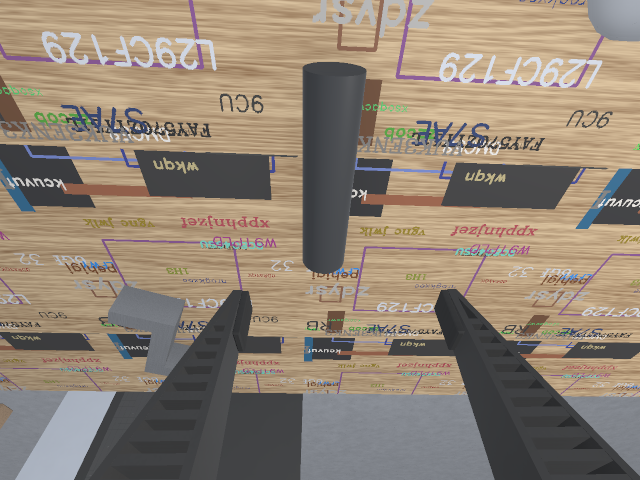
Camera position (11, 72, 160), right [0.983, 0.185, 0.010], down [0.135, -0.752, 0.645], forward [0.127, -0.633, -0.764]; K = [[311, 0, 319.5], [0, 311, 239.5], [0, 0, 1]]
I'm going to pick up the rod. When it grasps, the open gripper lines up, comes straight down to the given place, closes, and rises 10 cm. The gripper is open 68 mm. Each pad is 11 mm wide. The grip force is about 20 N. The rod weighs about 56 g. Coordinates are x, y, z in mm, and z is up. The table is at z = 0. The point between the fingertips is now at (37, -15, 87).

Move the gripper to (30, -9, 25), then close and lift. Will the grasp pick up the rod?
No
